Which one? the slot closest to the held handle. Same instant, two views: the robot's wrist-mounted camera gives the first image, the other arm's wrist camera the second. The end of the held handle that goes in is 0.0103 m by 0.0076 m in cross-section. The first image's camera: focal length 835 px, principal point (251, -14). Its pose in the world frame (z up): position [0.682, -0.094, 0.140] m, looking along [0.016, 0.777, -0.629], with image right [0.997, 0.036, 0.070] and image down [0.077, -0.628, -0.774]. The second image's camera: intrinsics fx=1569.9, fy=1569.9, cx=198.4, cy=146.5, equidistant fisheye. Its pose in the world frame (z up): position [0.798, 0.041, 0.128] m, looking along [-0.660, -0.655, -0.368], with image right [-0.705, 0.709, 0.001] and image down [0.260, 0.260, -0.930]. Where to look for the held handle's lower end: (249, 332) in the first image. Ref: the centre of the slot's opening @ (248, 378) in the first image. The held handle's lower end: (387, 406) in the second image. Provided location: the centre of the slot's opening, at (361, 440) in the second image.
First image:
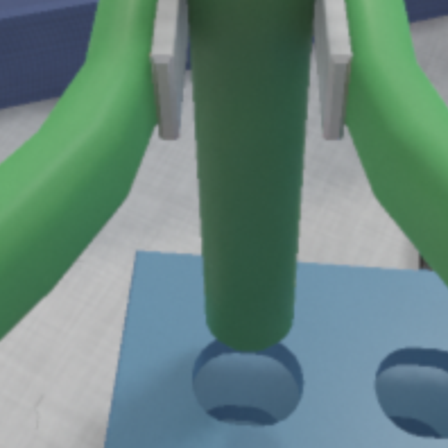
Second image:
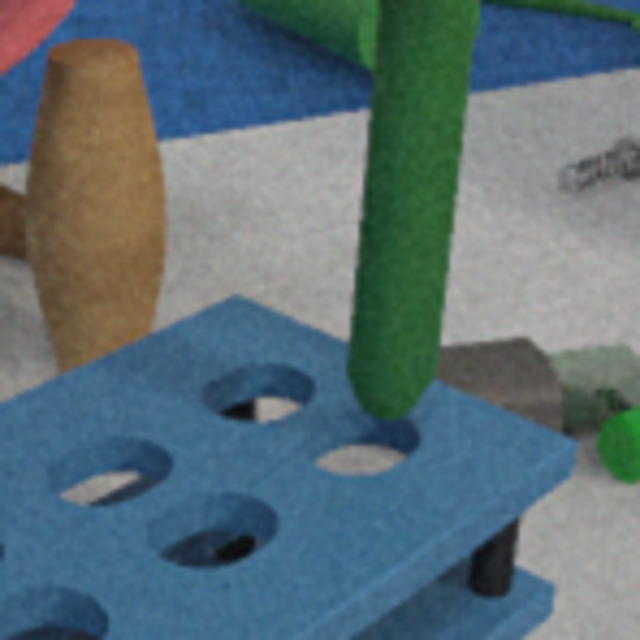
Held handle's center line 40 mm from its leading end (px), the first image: (250, 102)
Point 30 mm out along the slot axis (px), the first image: (268, 232)
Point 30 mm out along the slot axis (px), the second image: (375, 176)
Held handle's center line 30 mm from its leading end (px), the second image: (416, 127)
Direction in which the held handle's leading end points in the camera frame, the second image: [-0.05, 0.95, 0.32]
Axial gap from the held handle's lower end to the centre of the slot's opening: 5.3 mm
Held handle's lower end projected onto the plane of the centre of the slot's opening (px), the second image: (384, 450)
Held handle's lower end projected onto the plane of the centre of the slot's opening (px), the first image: (246, 355)
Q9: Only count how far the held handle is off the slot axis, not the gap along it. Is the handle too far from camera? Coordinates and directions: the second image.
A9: No
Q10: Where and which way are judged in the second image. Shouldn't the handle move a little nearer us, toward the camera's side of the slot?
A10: No
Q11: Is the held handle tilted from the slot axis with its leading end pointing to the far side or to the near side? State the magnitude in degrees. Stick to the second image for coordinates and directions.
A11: Near side, 3°
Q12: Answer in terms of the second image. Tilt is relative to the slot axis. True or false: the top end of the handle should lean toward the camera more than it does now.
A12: True
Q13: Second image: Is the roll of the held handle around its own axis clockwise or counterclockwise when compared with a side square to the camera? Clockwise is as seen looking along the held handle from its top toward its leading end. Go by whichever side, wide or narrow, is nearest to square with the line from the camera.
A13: Clockwise
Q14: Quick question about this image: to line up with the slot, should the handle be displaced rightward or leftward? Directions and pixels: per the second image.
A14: It should be displaced leftward.
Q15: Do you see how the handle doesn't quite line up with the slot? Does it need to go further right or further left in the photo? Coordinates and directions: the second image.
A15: It needs to go further left.
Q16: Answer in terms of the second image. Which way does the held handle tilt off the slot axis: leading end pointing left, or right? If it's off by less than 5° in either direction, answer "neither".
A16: neither
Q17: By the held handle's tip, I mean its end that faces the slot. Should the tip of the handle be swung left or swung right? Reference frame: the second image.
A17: It should be swung right.
